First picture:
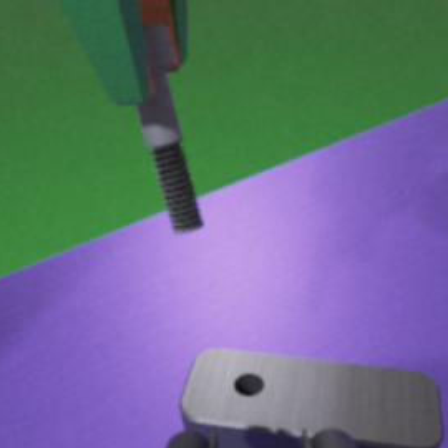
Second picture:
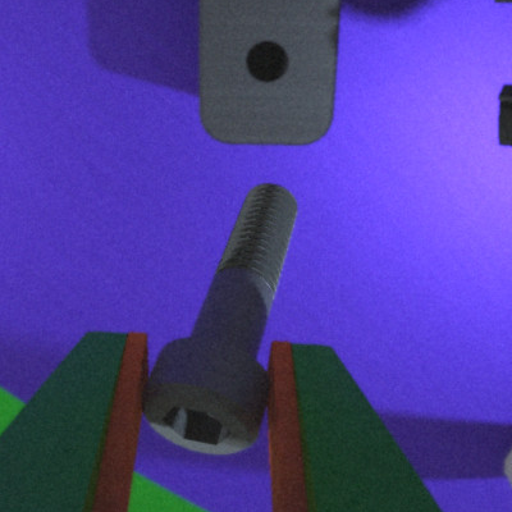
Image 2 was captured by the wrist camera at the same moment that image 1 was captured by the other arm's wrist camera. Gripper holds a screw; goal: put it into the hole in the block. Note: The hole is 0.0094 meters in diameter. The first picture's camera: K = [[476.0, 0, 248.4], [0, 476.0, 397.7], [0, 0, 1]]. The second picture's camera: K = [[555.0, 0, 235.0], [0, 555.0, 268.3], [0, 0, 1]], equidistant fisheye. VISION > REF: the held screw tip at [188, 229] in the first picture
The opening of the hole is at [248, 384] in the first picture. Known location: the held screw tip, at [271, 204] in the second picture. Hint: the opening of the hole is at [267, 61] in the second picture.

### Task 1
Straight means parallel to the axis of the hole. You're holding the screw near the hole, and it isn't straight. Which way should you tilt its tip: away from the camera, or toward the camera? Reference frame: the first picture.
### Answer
away
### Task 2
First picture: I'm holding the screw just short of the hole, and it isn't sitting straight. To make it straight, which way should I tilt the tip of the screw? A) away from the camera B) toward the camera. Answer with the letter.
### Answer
A
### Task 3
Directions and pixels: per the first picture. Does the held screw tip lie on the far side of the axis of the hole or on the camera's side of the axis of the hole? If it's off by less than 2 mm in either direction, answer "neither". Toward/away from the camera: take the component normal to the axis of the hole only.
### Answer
far side
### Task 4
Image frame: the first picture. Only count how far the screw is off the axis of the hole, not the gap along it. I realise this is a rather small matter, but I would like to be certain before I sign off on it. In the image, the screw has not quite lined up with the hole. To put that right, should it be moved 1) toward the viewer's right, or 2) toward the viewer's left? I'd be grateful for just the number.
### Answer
1
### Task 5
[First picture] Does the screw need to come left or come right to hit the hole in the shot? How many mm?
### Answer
Right, 12.4 mm
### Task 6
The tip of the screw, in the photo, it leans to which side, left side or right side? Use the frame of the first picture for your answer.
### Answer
right
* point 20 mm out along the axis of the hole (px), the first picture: [247, 336]
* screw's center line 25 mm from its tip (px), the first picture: [154, 105]
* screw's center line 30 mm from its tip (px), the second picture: [215, 370]
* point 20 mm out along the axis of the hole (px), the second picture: [274, 76]
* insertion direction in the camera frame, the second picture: [-0.01, -0.49, 0.87]
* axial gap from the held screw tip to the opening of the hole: 49.4 mm
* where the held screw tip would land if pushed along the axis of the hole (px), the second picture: [255, 120]
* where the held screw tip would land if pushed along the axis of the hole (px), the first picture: [207, 374]
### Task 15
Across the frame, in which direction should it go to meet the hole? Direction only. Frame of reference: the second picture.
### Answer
right
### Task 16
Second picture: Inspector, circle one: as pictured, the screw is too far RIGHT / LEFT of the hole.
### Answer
Left
